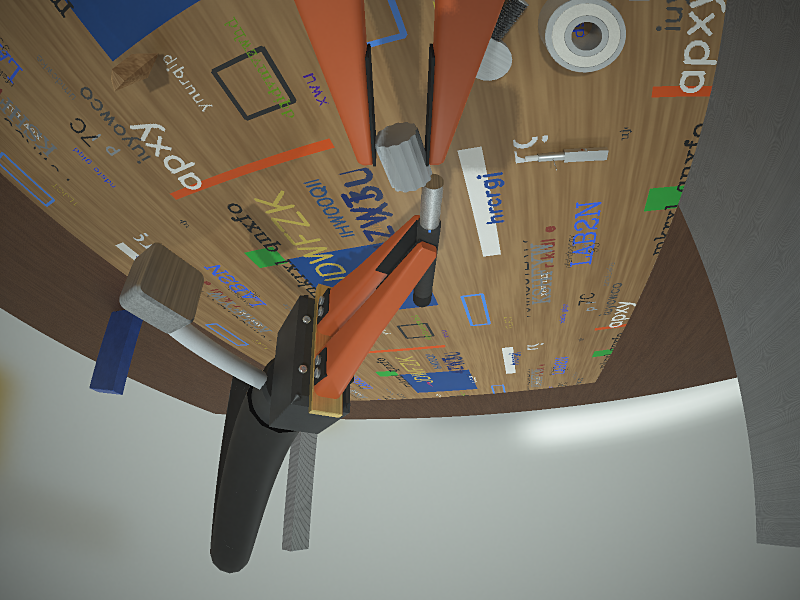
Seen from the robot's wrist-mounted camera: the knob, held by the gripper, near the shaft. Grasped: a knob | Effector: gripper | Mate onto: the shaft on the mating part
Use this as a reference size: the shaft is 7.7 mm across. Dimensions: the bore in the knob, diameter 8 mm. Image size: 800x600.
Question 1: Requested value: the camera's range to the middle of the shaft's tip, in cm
13.8 cm

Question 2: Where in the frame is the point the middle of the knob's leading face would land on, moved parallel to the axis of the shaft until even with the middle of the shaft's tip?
[411, 193]

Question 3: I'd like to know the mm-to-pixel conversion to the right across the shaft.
2.9

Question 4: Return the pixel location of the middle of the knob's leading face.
[411, 178]

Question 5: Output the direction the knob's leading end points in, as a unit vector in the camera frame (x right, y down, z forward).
[0.30, 0.58, 0.75]

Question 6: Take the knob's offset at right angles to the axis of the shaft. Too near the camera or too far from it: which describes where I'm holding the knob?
Too near the camera.

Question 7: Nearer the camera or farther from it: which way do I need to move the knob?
Farther from it.

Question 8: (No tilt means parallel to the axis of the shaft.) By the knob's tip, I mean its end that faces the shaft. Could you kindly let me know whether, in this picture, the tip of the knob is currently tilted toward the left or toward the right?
The tip is tilted toward the right.

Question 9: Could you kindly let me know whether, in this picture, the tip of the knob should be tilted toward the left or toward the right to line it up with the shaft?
The tip should be tilted toward the left.

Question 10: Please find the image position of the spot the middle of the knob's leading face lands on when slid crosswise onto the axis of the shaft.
[434, 166]

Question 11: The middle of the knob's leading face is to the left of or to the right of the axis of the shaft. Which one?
left

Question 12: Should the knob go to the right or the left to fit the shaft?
It should go to the right.

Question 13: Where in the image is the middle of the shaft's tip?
[433, 181]

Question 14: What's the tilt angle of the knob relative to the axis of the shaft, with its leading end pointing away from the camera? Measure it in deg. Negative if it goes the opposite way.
-8

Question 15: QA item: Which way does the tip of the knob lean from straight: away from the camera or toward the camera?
The tip leans 8° toward the camera.
